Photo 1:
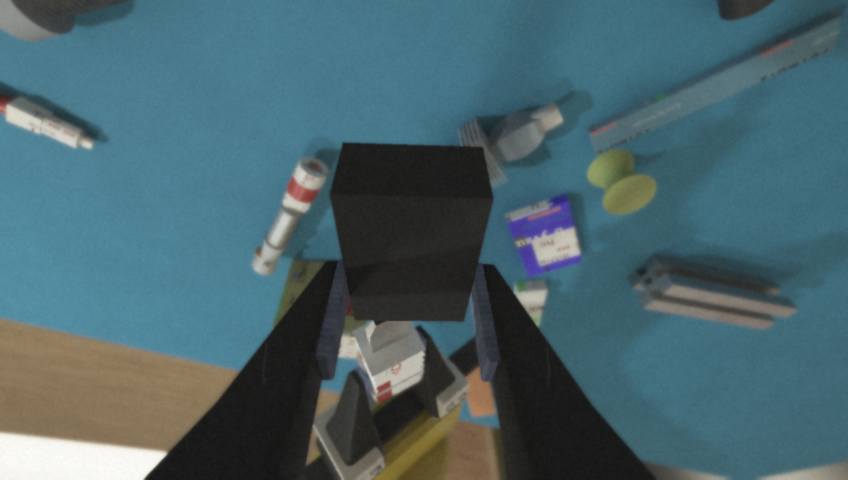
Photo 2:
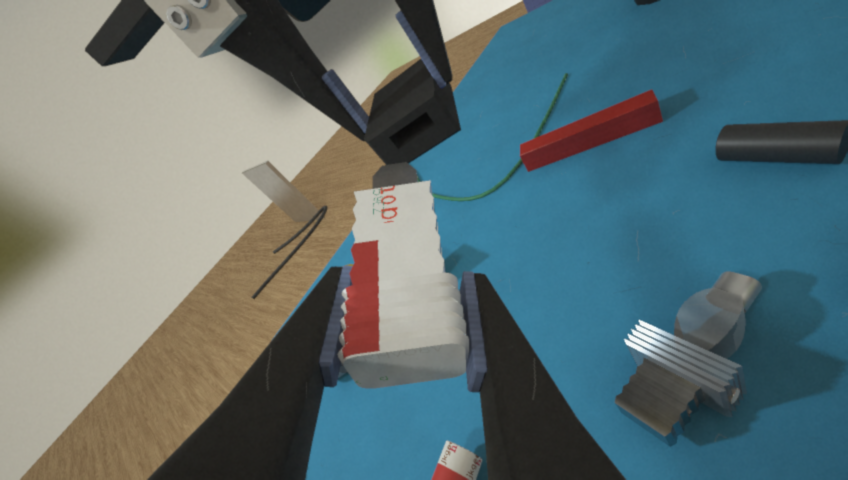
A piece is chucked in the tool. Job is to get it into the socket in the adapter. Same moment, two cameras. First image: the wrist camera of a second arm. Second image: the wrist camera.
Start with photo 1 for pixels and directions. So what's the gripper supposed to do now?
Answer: Swing the piece's rear end 7.9° closer to the camera, pivoting on its leading end. Roll it 28.2° counterclockwise, as seen from its rear end. Move the piece 7 mm right and 2 mm closer to the camera. Then guide it straight in.
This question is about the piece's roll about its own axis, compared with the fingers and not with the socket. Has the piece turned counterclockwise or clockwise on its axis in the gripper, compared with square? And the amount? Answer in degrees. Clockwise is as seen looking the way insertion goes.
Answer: 9.8° counterclockwise
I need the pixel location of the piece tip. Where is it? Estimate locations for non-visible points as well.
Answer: (386, 317)
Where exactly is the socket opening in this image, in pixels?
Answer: (413, 302)
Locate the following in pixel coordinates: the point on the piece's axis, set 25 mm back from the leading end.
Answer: (389, 347)
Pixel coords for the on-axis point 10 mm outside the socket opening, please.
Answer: (412, 322)
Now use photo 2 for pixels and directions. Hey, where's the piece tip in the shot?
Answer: (394, 166)
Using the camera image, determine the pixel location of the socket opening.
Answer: (411, 131)
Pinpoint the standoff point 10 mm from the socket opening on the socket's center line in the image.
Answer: (411, 147)
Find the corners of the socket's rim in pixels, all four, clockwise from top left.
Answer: (388, 137), (426, 111), (435, 124), (398, 149)
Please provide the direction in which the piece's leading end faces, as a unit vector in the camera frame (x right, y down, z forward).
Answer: [-0.09, -0.74, 0.66]
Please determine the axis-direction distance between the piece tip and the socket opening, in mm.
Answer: 11
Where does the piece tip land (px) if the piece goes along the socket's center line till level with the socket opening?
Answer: (396, 148)
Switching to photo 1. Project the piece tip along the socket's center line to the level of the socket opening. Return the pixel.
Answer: (384, 295)
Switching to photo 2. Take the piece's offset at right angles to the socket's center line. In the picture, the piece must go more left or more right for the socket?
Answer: More right
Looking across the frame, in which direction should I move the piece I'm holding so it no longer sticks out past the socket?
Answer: To the right.
